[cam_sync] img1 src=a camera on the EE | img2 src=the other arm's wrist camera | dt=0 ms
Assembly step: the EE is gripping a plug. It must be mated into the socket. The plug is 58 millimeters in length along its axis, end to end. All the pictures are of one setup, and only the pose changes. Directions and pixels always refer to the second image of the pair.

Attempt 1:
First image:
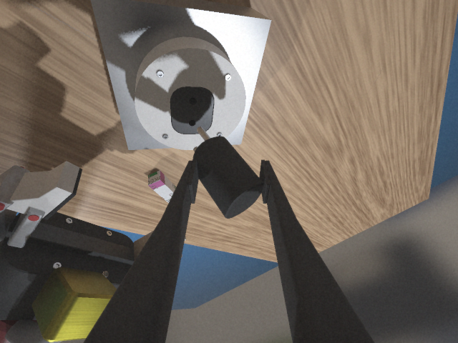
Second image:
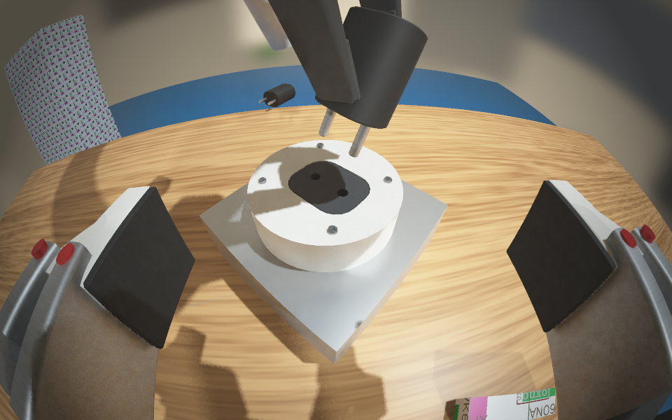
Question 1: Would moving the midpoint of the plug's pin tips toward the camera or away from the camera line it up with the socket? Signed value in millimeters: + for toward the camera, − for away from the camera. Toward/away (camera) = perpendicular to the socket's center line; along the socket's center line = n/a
-3.7
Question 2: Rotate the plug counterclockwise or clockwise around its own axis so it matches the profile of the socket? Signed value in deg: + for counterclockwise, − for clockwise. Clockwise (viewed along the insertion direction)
3
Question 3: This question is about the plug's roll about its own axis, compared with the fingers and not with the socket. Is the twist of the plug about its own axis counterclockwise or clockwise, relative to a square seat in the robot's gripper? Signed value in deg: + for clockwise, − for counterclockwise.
18
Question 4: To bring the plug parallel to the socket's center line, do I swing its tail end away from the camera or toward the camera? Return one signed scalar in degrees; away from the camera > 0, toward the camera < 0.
-12
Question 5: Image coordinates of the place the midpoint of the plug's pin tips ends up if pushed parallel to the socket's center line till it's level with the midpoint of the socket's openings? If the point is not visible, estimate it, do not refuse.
(335, 189)

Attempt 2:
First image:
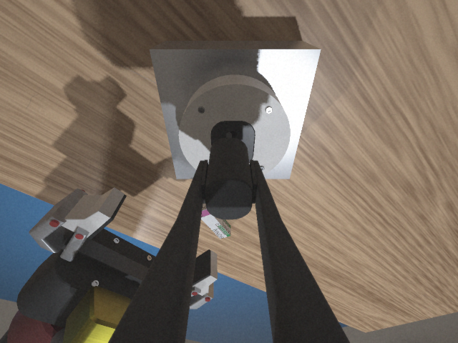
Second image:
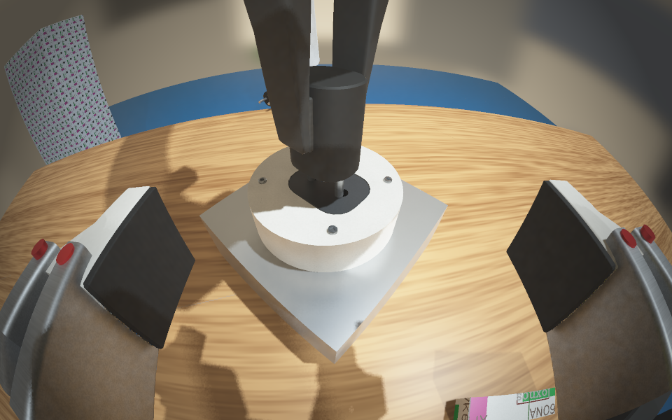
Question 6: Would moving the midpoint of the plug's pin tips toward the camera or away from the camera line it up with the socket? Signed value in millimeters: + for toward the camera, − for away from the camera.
-2.2
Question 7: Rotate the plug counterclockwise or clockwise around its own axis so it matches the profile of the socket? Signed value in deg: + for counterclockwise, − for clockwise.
0
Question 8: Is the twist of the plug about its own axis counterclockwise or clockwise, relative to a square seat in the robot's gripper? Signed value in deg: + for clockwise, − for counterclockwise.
0
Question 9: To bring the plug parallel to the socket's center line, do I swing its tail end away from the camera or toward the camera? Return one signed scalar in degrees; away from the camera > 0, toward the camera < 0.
0
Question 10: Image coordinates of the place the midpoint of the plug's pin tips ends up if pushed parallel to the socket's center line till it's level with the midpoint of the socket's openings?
(324, 187)

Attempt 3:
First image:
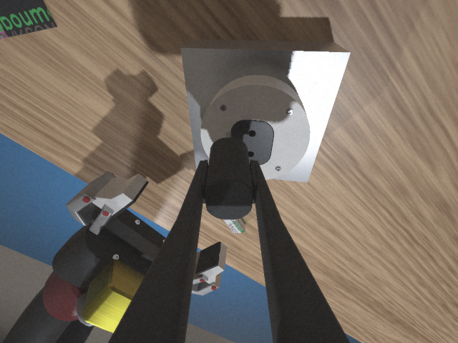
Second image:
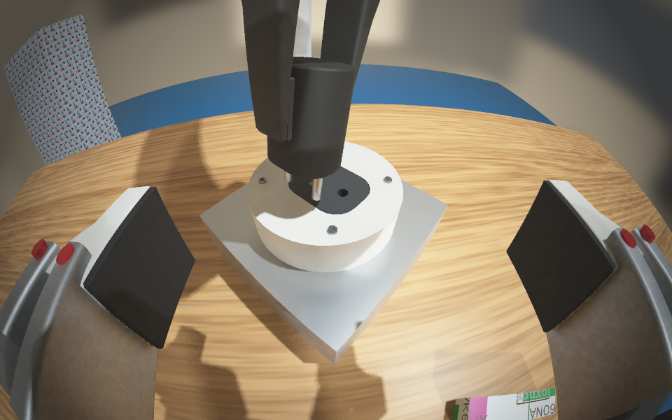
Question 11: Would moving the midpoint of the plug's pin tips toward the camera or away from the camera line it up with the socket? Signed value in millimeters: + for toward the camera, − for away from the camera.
-10.2
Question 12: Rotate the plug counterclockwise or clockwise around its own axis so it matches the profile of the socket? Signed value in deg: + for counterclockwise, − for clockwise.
0
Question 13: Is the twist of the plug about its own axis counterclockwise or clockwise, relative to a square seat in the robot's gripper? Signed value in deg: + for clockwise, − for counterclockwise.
0
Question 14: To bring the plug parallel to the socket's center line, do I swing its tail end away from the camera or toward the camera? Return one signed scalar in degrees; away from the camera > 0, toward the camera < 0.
-6
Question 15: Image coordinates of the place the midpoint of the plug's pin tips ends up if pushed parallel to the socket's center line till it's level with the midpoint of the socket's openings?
(302, 199)

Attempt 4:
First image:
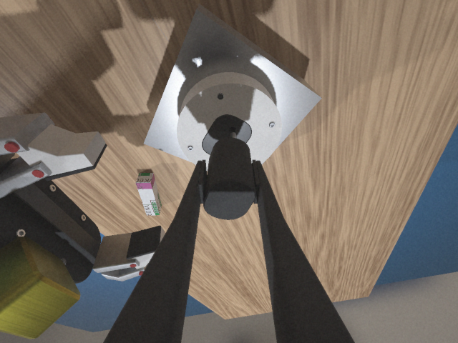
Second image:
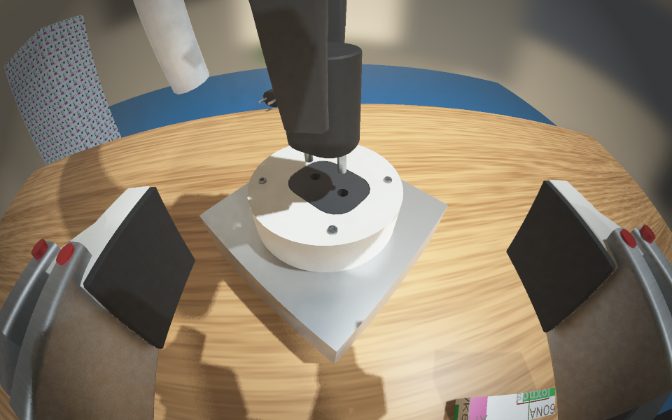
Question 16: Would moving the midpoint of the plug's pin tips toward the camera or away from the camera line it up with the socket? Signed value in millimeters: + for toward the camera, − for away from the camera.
1.7
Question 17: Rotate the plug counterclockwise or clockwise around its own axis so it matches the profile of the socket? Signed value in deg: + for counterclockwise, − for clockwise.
-11
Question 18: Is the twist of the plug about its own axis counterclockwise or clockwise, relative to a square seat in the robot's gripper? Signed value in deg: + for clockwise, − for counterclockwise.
20
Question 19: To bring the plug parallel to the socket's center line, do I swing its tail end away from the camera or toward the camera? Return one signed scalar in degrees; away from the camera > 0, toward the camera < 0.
3
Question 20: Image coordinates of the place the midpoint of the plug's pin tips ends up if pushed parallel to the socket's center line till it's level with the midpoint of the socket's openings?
(325, 182)

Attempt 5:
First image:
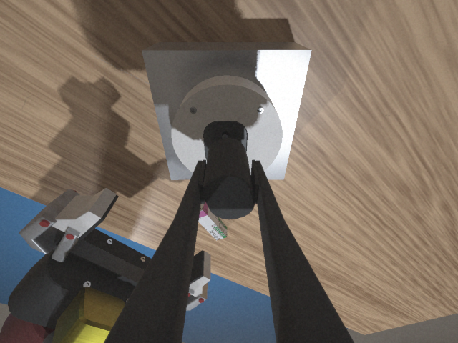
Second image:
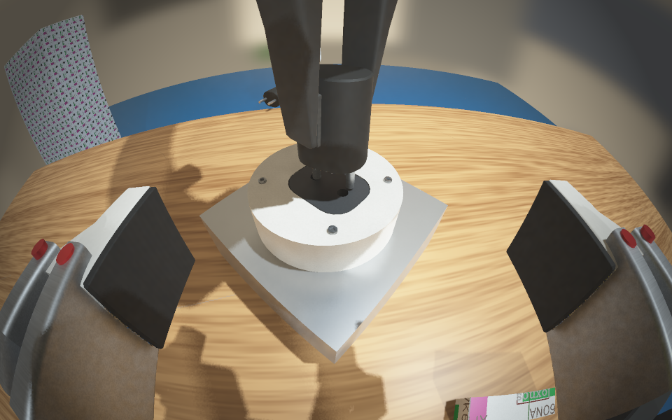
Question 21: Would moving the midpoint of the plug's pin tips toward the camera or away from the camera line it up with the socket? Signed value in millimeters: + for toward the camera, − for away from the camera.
1.1
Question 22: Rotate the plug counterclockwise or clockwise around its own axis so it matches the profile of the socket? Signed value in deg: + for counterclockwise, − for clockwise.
-17
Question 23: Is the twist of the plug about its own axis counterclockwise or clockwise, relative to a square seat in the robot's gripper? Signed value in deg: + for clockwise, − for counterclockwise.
-17
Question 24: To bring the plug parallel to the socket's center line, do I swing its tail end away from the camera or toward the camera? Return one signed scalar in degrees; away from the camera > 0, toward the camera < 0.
-2
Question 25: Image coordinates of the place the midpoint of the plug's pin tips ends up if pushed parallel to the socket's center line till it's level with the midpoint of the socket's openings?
(332, 183)
